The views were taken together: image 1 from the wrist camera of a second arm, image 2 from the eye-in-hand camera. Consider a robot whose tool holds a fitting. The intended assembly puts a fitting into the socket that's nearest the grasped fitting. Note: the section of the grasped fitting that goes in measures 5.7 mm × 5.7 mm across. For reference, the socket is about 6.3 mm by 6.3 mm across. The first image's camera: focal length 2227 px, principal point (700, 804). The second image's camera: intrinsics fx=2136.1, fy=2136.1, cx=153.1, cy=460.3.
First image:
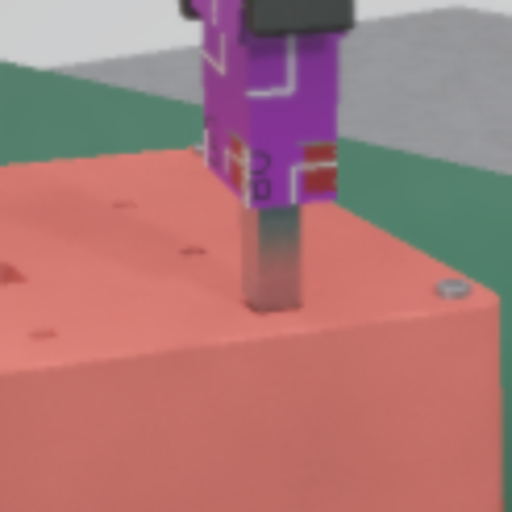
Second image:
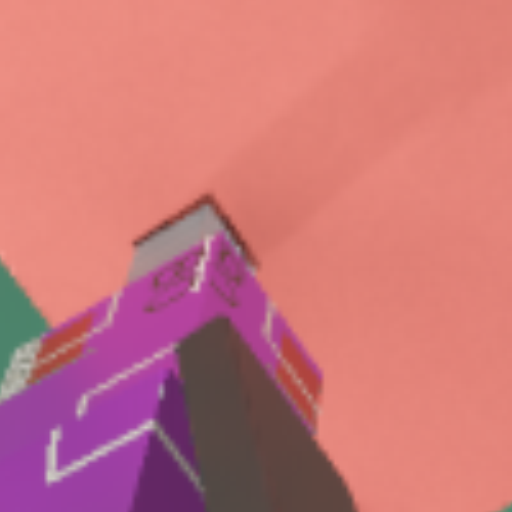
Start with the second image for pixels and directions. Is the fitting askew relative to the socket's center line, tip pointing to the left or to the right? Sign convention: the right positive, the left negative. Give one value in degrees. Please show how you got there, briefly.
Tip at (197, 257)
30 mm back along its center line: (136, 484)
If it were straight, that would be at (205, 443)
The difference has a component of 71.7 px to the left
At about 18.57 px/mm, that's 71.7 / 18.57 = 3.9 mm
Its tail end leans asin(3.9 / 30) = 7° that way, so its tip points to the right
So: 7
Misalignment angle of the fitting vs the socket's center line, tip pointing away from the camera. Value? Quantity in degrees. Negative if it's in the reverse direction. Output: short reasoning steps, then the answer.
Tip at (197, 257)
30 mm back along its center line: (136, 484)
If it were straight, that would be at (205, 443)
The difference has a component of 40.3 px further from the camera
At about 16.86 px/mm, that's 40.3 / 16.86 = 2.4 mm
Its tail end leans asin(2.4 / 30) = 5° that way, so its tip points nearer to the camera
So: -5
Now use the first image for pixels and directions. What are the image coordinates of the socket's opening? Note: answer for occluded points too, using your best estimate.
(271, 305)
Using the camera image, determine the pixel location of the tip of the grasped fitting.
(271, 300)
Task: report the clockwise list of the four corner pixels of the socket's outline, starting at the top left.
(238, 301), (286, 295), (305, 308), (257, 314)
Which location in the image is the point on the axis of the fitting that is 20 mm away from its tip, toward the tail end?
(270, 144)
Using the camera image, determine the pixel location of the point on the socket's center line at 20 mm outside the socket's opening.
(260, 142)
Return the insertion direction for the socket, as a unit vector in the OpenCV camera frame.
[-0.02, 0.88, 0.48]
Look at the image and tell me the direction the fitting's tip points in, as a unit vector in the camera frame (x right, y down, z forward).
[-0.10, 0.81, 0.58]
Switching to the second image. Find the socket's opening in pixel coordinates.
(196, 254)
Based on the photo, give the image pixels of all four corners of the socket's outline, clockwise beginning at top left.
(130, 243), (209, 191), (262, 266), (184, 316)
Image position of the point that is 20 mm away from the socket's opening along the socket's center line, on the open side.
(202, 368)
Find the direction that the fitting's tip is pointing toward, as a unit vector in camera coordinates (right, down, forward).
[0.13, -0.49, 0.86]
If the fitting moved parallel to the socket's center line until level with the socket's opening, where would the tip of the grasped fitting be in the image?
(196, 254)
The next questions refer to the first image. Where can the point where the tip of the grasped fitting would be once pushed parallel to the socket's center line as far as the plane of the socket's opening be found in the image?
(272, 305)
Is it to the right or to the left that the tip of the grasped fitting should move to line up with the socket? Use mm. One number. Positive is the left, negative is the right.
0.0
